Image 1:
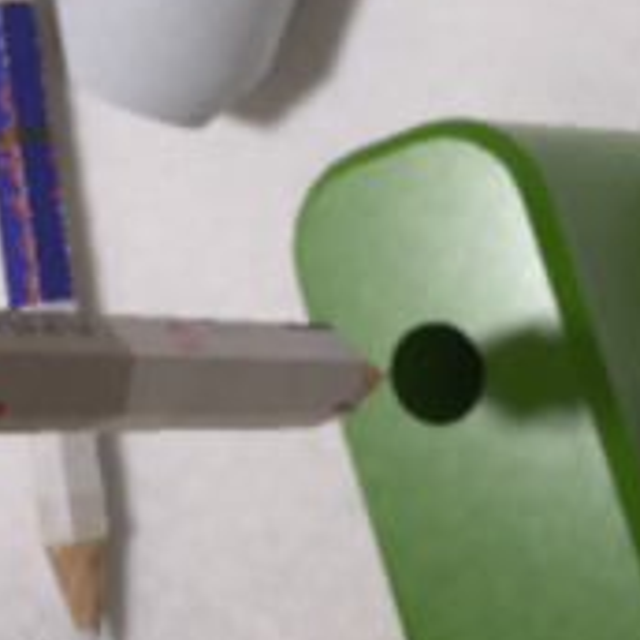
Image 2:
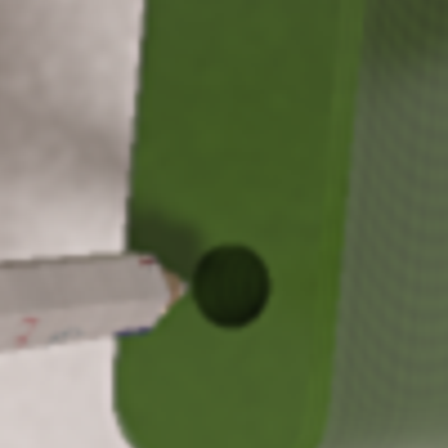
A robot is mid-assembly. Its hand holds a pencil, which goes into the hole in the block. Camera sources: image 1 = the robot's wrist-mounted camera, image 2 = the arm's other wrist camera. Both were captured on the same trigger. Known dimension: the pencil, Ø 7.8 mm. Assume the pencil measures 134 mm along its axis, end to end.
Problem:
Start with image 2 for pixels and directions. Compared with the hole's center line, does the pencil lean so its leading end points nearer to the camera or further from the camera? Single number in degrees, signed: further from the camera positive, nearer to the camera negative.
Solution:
0
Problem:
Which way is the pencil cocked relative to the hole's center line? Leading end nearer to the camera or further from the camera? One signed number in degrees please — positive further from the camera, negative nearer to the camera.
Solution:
0
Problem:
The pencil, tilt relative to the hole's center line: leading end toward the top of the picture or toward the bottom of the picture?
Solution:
up
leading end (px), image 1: [381, 377]
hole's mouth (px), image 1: [436, 373]
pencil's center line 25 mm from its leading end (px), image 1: [213, 375]
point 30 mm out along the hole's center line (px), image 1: [253, 392]
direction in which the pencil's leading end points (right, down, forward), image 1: [0.60, 0.08, 0.80]
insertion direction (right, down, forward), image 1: [0.58, 0.03, 0.81]
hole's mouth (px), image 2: [230, 286]
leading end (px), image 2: [183, 286]
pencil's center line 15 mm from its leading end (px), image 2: [103, 295]
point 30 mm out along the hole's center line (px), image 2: [76, 283]
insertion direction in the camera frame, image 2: [0.58, 0.03, 0.81]
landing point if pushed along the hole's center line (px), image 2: [229, 287]
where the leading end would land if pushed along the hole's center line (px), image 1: [437, 372]
